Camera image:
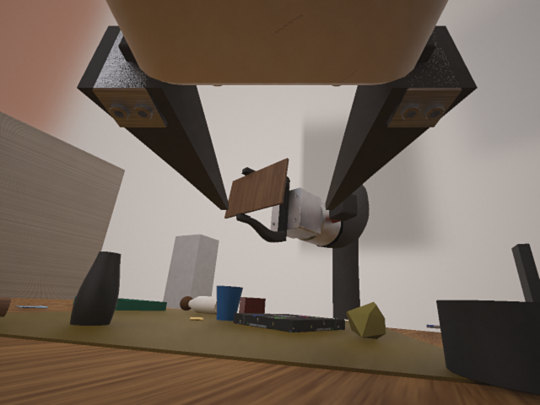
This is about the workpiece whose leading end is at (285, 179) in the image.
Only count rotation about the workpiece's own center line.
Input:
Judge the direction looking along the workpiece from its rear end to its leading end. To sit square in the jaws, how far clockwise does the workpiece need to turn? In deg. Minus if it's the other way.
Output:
5
